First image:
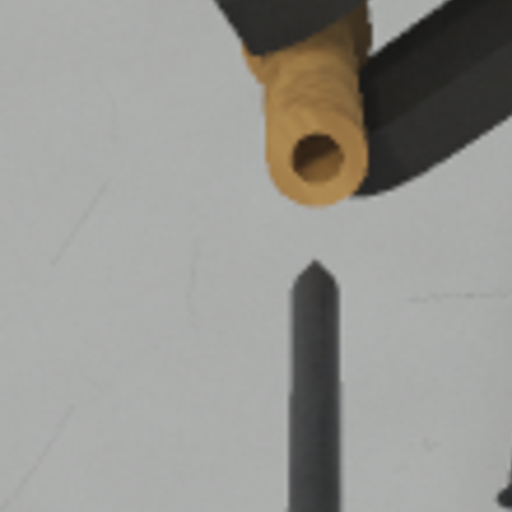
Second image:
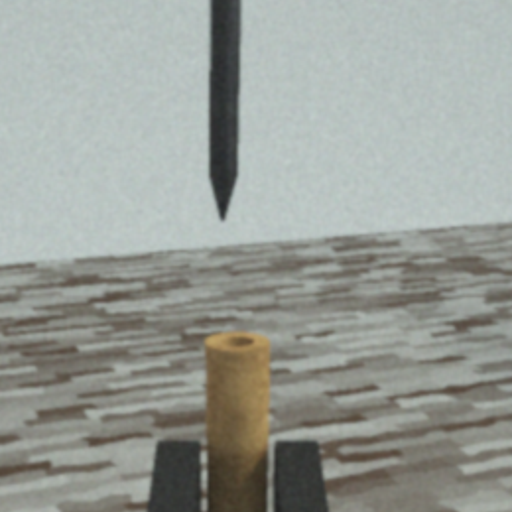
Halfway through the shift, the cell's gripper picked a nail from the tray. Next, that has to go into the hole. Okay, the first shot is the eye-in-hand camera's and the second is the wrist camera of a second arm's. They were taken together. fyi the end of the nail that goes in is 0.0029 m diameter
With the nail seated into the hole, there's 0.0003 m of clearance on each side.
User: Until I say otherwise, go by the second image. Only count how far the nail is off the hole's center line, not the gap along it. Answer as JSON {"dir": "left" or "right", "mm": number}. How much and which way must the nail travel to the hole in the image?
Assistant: {"dir": "right", "mm": 1.5}
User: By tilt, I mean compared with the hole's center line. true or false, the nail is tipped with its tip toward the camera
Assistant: true
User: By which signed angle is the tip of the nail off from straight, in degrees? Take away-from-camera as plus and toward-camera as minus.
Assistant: -2°
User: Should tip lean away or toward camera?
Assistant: away
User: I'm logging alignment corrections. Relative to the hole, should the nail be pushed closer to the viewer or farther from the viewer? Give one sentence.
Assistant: It should be pushed closer to the viewer.
